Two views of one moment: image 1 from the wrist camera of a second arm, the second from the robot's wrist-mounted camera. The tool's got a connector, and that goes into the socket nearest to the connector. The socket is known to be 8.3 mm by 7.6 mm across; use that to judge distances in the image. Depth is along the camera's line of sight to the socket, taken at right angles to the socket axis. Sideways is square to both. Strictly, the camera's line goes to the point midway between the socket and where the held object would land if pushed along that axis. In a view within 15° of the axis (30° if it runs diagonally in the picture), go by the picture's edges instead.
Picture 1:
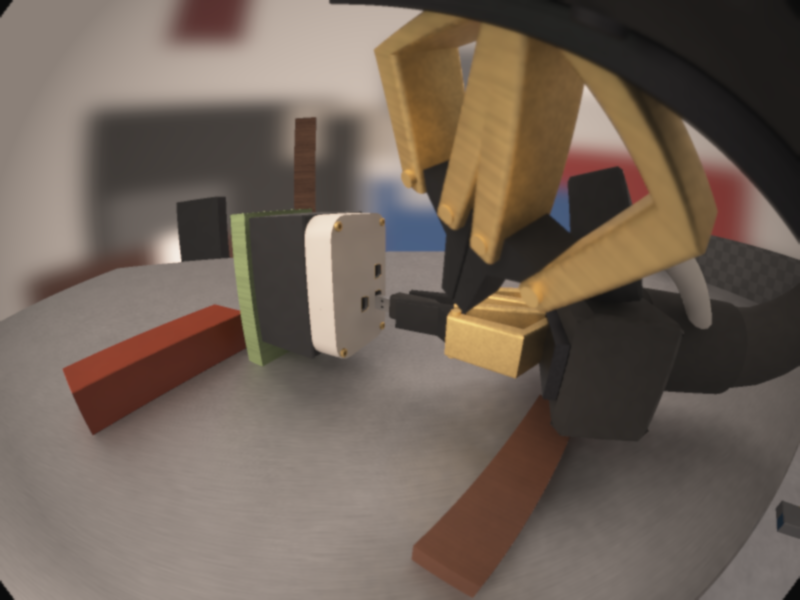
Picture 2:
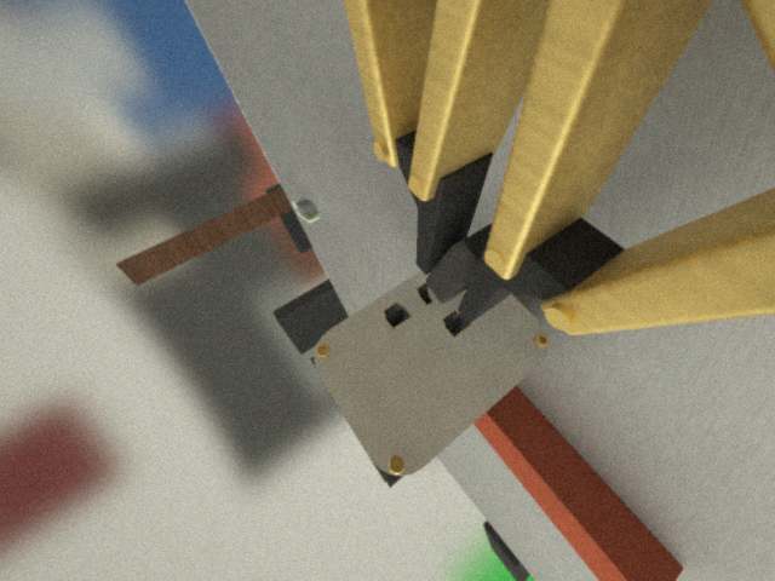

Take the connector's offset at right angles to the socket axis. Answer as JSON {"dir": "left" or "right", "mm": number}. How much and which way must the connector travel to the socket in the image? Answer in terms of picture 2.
{"dir": "left", "mm": 3}

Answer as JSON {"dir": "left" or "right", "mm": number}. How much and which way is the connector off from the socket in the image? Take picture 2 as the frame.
{"dir": "right", "mm": 3}

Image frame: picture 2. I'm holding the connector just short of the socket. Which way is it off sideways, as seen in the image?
Right.

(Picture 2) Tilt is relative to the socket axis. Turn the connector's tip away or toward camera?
toward

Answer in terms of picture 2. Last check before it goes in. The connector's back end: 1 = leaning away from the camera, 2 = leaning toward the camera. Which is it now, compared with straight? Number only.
2

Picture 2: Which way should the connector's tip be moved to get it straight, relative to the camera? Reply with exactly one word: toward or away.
toward

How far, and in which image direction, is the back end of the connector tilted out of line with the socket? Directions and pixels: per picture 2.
9° to the right

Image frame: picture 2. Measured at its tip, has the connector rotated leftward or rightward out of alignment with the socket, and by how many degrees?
Leftward, 9°

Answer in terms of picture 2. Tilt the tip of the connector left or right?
Right
